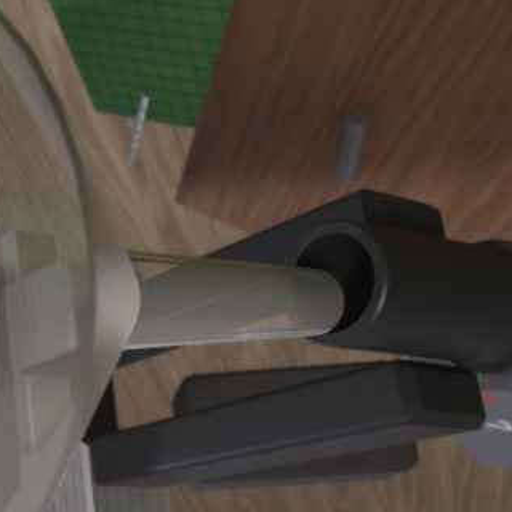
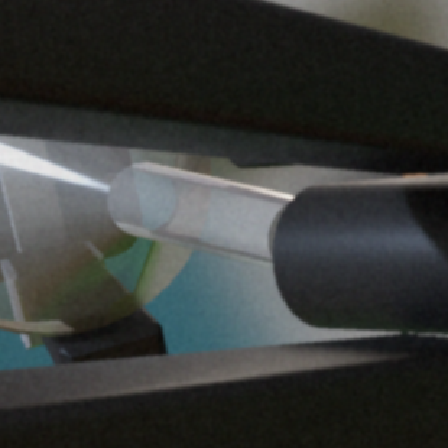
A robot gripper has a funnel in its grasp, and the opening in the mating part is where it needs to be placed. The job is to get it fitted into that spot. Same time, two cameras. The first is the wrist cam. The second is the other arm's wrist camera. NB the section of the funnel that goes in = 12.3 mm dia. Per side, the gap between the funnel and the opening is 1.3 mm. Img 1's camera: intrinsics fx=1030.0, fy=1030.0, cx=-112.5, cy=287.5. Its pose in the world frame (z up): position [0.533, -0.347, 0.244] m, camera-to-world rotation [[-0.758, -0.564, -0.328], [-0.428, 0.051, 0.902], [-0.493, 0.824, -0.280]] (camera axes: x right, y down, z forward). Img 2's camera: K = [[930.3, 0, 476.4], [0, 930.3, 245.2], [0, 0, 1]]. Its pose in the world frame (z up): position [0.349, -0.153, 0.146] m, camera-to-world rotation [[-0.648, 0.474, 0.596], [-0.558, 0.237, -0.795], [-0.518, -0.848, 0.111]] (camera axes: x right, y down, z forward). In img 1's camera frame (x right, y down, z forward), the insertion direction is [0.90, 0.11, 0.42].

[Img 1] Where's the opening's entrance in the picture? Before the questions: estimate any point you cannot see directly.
(330, 282)
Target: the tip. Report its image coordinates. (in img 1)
(312, 302)
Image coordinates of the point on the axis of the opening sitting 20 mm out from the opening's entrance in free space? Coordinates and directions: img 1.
(227, 266)
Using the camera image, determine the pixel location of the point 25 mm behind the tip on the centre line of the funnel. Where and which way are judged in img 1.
(213, 300)
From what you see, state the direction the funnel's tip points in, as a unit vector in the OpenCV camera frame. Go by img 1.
[0.78, 0.02, 0.62]
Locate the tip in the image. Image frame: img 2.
(301, 237)
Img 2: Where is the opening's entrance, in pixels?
(324, 256)
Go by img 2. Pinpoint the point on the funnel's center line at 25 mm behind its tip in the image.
(210, 215)
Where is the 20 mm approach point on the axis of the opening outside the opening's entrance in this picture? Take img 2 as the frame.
(223, 257)
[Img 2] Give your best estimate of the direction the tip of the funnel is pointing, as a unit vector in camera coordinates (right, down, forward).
[0.68, 0.14, -0.72]
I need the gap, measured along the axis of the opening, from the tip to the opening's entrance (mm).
1.7
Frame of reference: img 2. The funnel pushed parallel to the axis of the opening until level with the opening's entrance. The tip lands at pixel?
(310, 237)
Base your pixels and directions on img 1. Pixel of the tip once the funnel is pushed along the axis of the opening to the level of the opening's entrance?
(320, 303)
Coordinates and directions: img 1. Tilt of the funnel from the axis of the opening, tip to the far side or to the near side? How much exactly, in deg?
14 deg to the far side
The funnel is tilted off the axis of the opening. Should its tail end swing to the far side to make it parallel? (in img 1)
Yes
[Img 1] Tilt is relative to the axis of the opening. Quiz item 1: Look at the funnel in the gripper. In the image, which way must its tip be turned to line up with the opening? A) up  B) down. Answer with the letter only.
B
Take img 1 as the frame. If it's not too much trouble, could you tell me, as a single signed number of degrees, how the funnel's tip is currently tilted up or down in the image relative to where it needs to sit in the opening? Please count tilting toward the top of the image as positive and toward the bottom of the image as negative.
+3°
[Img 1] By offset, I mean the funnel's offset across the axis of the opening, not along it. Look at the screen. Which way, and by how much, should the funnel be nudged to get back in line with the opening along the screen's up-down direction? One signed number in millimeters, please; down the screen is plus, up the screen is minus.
-3.2 mm
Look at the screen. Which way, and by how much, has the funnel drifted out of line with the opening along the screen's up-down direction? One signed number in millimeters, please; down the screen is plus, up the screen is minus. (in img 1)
+3.2 mm
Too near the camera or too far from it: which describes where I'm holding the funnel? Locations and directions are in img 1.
Too far from it.
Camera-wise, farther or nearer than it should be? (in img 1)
Farther
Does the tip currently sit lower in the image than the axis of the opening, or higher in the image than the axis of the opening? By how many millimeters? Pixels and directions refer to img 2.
2.5 mm higher
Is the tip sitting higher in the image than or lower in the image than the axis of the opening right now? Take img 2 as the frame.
Higher
